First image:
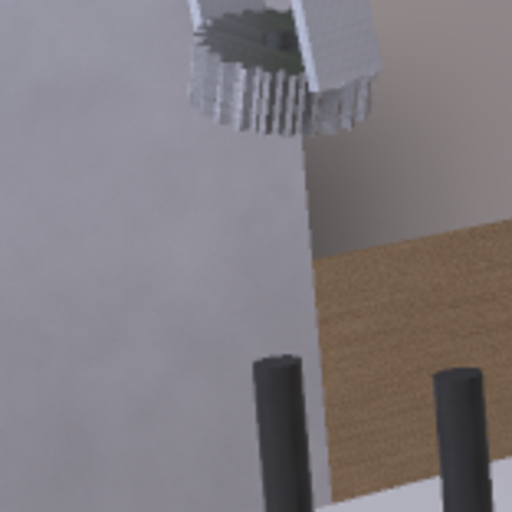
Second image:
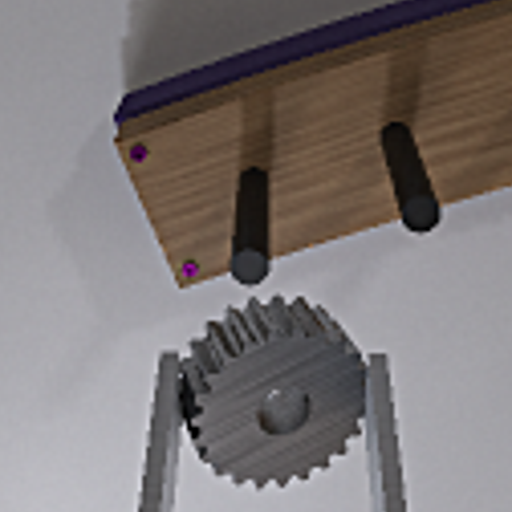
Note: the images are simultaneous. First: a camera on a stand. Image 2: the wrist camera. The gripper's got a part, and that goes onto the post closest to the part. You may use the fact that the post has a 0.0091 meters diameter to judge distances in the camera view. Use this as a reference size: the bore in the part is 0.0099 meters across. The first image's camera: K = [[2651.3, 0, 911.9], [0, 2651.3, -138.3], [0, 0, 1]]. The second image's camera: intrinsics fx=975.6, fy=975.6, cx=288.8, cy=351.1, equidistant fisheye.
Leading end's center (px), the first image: (280, 101)
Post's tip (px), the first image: (276, 361)
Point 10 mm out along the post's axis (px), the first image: (272, 309)
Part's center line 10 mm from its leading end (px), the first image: (285, 51)
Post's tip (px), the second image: (249, 268)
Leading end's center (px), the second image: (263, 375)
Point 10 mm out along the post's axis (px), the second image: (248, 288)
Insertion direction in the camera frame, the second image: [-0.01, -0.53, 0.85]
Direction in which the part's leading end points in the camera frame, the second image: [-0.31, -0.50, 0.81]
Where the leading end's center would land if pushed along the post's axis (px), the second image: (266, 255)
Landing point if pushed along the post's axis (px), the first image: (302, 360)

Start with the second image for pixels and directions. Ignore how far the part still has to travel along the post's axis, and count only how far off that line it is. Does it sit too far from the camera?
No.

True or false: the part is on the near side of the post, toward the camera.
True

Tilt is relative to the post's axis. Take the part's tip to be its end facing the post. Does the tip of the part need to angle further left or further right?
Further right

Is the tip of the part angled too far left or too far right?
Too far left

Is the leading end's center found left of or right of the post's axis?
Right

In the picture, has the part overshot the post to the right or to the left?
It has overshot to the right.
